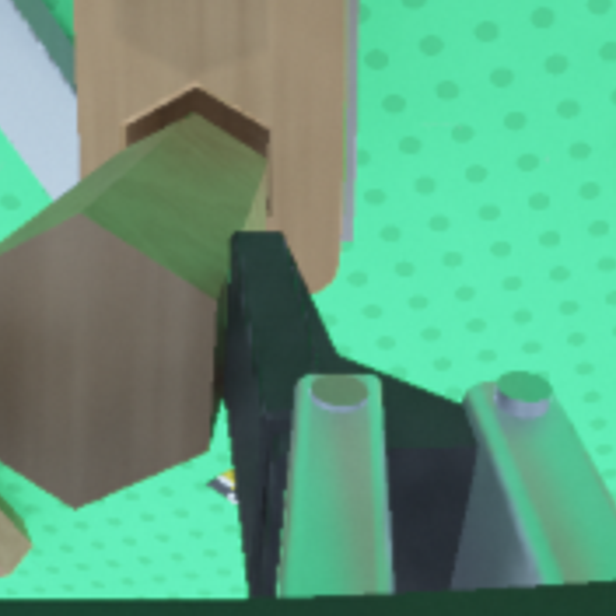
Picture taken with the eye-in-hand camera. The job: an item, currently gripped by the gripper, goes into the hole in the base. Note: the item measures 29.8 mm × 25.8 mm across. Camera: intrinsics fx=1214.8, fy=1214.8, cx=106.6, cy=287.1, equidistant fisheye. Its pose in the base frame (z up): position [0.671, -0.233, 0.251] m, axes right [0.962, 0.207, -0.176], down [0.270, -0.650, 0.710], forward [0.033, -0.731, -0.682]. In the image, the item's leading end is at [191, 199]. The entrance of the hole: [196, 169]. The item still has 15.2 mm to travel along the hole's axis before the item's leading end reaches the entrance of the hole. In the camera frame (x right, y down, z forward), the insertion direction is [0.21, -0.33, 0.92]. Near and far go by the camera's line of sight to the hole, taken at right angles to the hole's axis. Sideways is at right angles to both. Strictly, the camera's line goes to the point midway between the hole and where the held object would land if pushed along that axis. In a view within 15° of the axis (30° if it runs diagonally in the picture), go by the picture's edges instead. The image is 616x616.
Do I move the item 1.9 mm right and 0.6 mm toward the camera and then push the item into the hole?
No. That move goes the wrong way. Tilt the item's tail end 6 degrees away from the camera, pivoting on its tip. Shift the item 1.9 mm left and 0.6 mm toward the camera. Then slide it straight in.
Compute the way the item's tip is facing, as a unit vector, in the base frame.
[0.14, -0.51, -0.85]
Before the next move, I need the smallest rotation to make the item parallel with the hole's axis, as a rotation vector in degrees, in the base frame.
[6, 0, 1]
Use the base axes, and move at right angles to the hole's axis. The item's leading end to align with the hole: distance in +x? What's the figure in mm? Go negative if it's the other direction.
-1.7
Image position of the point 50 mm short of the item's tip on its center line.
[149, 261]
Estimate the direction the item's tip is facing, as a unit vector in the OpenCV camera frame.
[0.18, -0.24, 0.96]
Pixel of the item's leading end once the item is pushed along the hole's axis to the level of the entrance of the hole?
[203, 177]
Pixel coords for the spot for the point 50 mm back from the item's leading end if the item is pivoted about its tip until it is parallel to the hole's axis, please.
[137, 298]
